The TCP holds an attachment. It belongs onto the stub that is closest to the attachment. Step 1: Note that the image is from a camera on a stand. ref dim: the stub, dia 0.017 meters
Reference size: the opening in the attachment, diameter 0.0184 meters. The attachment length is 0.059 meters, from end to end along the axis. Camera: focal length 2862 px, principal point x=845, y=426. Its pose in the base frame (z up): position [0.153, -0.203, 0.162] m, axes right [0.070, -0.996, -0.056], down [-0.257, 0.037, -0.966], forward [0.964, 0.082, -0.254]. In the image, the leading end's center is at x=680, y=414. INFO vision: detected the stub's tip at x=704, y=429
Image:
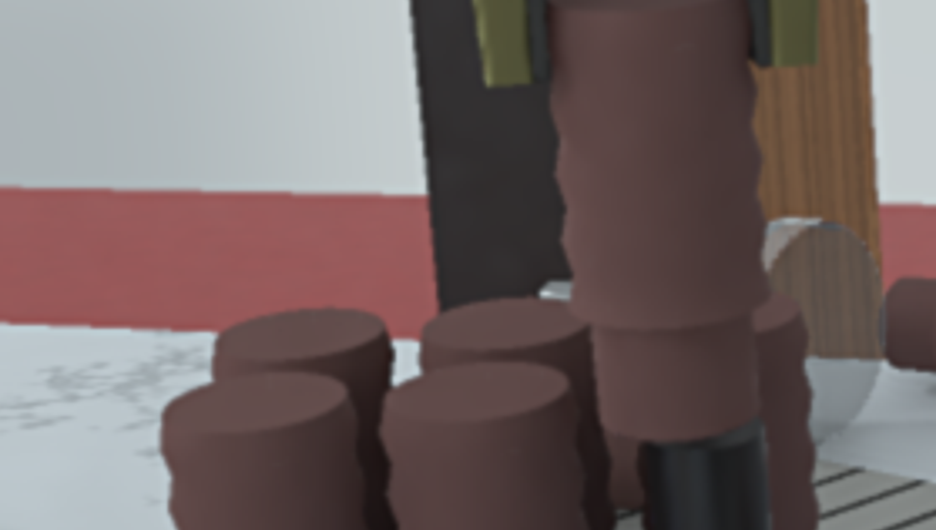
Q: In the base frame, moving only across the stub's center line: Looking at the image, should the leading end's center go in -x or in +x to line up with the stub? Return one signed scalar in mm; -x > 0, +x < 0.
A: -6
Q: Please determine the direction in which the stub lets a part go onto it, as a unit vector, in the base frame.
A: [0.08, 0.00, -1.00]
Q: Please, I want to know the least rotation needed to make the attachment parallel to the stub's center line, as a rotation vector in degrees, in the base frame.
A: [0, 0, 0]
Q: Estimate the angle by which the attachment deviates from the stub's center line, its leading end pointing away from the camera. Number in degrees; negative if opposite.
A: 0
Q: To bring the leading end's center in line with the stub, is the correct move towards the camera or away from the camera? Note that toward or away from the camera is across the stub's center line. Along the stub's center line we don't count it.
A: Away
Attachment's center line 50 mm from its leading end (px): x=650, y=59
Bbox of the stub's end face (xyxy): [644, 409, 764, 450]
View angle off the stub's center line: 71 degrees
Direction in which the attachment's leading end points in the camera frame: [0.06, 0.94, 0.33]
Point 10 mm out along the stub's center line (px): x=698, y=362
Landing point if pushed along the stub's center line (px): x=682, y=443
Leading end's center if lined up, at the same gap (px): x=702, y=401
